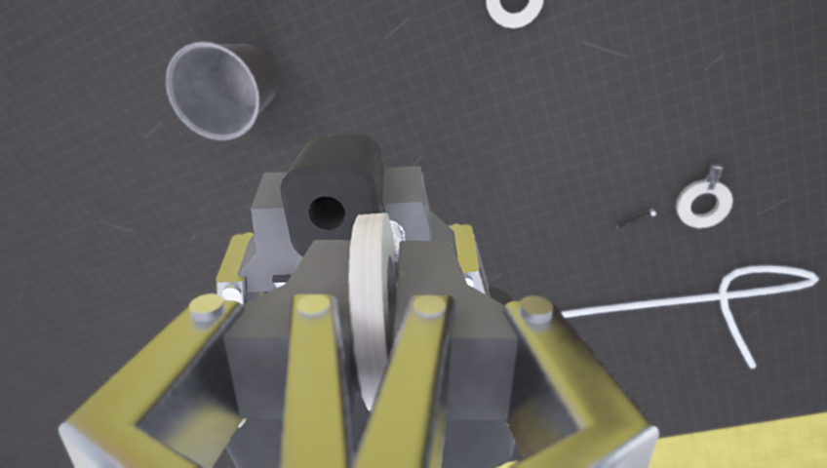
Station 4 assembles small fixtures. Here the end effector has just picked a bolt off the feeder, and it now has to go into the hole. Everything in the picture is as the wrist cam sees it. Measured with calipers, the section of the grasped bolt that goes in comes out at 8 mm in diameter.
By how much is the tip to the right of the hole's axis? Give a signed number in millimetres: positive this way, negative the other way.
14.2
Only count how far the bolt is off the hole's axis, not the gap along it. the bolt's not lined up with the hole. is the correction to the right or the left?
to the left
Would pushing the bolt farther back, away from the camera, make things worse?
Yes
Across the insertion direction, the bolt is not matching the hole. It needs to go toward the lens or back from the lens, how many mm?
Toward the lens, 0.7 mm.
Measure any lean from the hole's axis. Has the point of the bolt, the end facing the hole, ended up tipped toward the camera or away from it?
Toward the camera
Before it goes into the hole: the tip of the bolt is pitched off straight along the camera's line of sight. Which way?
Toward the lens
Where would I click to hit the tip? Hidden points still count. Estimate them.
(387, 234)
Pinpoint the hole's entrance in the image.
(326, 213)
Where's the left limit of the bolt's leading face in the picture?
(370, 231)
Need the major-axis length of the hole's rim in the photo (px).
37 px
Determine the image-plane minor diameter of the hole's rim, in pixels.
33 px
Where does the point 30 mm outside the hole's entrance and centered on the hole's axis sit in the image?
(301, 283)
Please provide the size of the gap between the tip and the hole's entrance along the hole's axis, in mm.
2.4 mm
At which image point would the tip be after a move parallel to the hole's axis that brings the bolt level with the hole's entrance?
(387, 230)
